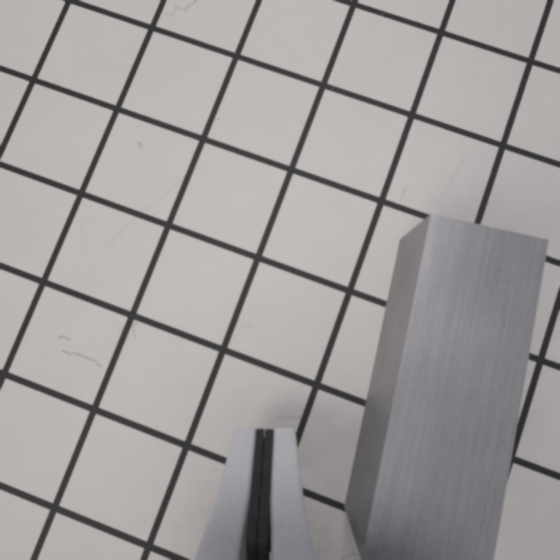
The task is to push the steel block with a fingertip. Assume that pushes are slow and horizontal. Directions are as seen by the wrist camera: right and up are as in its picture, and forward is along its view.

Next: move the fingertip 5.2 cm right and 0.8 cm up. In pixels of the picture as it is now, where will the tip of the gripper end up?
(448, 425)

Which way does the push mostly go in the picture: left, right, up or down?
right

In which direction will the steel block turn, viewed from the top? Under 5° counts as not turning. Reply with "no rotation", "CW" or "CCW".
CCW

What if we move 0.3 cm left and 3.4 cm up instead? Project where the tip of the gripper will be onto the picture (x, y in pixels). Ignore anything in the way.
(253, 335)

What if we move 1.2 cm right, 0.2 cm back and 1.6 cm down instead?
(307, 513)

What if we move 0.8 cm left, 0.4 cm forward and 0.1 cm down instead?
(238, 453)

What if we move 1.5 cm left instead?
(213, 453)
